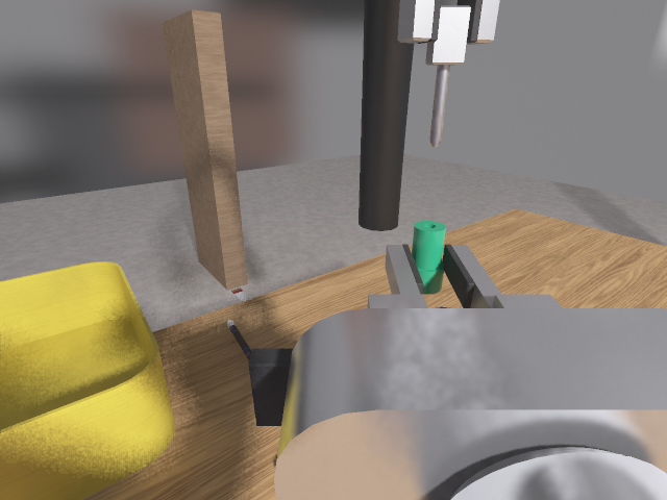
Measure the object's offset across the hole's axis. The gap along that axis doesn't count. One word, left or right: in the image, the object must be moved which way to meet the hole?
right
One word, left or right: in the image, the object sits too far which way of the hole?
left
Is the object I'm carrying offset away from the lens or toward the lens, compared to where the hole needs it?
It's offset away from the lens.
